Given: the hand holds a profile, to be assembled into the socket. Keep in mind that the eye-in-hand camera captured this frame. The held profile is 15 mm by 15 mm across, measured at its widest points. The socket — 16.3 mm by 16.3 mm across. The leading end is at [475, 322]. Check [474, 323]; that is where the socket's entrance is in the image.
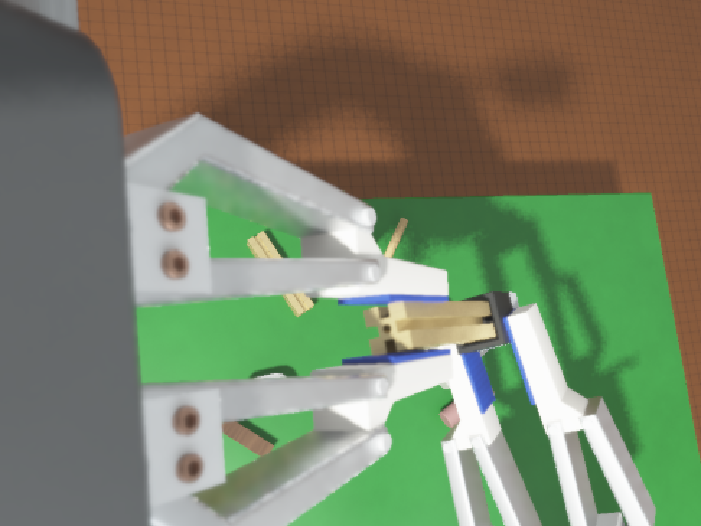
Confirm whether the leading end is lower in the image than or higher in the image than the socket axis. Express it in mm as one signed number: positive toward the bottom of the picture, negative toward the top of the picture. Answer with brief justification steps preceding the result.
Leading end at [475, 322], socket at [474, 323]
Gap along the axis ≈ 2.9 mm
Pushed straight in, it lands at [478, 322]
Its miss has a component of 0.7 px toward the top of the picture
Scale that way ≈ 2.33 px/mm
Offset = 0.7 / 2.33 = 0.3 mm
So: -0.3
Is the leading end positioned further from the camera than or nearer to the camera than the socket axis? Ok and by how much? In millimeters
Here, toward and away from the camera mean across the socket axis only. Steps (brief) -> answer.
Leading end at [475, 322], socket at [474, 323]
Gap along the axis ≈ 2.9 mm
Pushed straight in, it lands at [478, 322]
Its miss has a component of 3.7 px nearer to the camera
Scale that way ≈ 2.16 px/mm
Offset = 3.7 / 2.16 = 1.7 mm
So: Nearer, 1.7 mm
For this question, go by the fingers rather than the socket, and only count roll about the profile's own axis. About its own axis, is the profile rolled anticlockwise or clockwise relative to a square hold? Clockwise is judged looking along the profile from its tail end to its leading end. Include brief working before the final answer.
Across its leading end, its midline runs from [472, 305] to [479, 340]
Square in the fingers, that would run from [474, 305] to [477, 340]
So it's rolled about 8° anticlockwise
So: Anticlockwise
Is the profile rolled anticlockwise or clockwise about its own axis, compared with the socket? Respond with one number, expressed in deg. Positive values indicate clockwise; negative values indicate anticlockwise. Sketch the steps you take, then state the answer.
Across its leading end, its midline runs from [472, 305] to [479, 340]
Matched to the socket, that would run from [471, 305] to [479, 340]
So it's rolled about 2° clockwise
So: 2
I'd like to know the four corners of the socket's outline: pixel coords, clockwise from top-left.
[453, 310], [487, 300], [496, 337], [462, 346]
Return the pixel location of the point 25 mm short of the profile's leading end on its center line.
[451, 324]
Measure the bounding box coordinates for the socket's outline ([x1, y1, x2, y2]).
[453, 300, 496, 346]
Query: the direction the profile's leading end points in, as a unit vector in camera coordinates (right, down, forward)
[0.45, -0.04, 0.89]
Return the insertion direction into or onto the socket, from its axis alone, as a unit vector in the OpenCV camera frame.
[0.45, -0.04, 0.89]
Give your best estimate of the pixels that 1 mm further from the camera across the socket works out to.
2.2
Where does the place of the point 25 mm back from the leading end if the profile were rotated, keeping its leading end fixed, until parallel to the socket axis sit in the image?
[451, 324]
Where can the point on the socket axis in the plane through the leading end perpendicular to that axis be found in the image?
[472, 323]
